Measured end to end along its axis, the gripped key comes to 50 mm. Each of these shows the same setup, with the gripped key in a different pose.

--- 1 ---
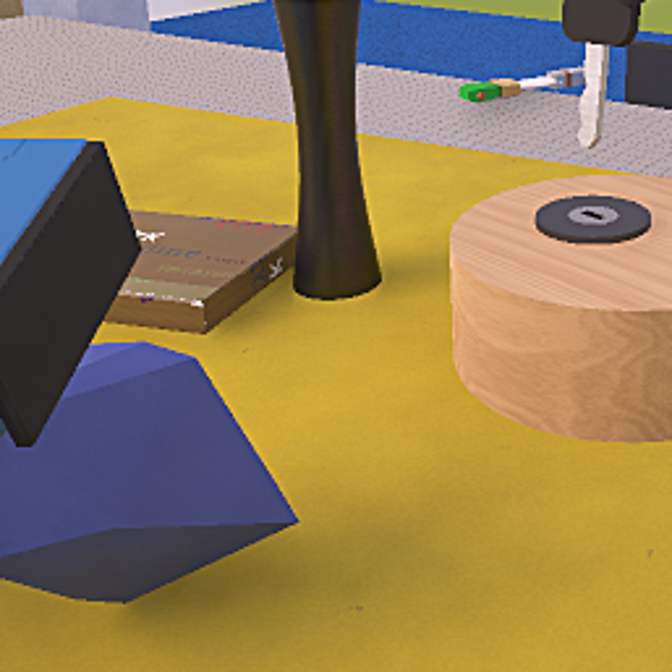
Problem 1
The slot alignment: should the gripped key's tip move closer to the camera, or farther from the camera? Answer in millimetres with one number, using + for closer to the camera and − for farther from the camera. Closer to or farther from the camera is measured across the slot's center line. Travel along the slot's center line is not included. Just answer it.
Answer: 2

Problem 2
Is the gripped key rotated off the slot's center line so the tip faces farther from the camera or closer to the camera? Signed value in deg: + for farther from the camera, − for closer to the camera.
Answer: -10
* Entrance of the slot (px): [593, 215]

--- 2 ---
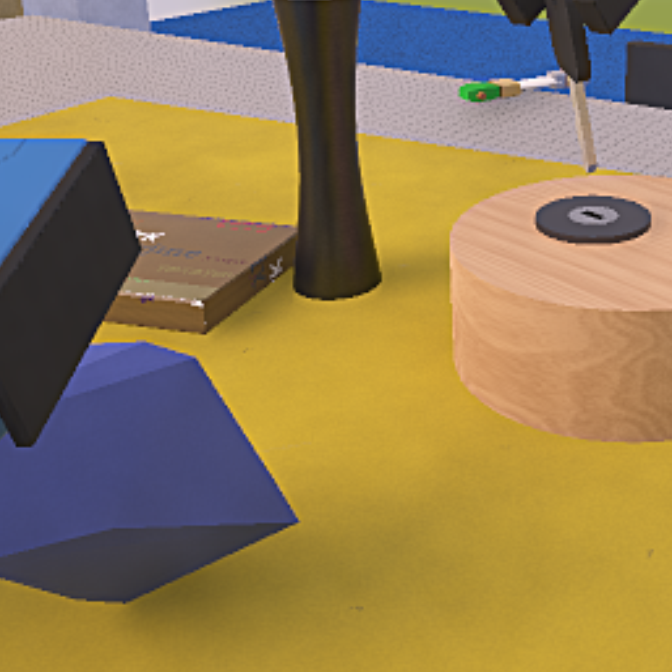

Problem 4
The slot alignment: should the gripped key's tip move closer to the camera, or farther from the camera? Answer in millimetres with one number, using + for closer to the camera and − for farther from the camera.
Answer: 1

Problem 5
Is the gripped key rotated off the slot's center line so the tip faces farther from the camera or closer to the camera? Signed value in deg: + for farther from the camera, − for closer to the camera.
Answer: 5
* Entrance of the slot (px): [593, 215]

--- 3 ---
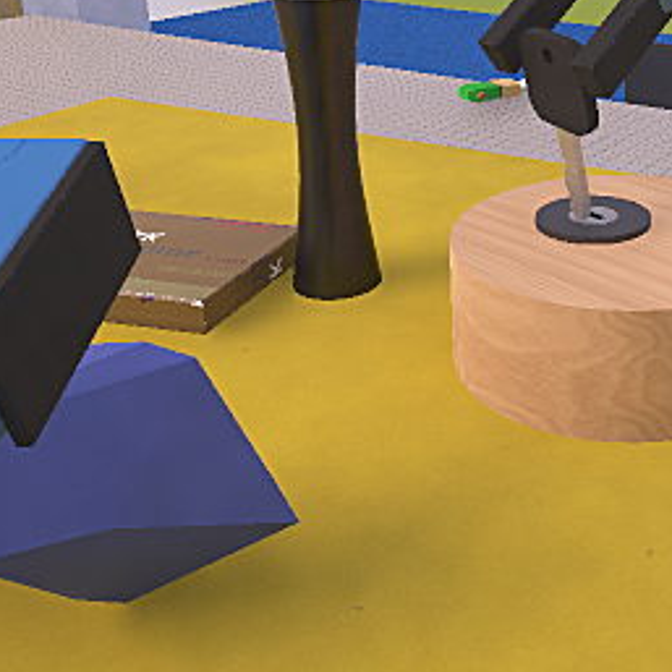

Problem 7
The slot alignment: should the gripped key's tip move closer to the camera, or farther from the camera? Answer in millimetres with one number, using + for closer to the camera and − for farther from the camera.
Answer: -3

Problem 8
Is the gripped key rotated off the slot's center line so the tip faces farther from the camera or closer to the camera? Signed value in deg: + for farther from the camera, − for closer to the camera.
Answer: 10
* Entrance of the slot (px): [593, 215]
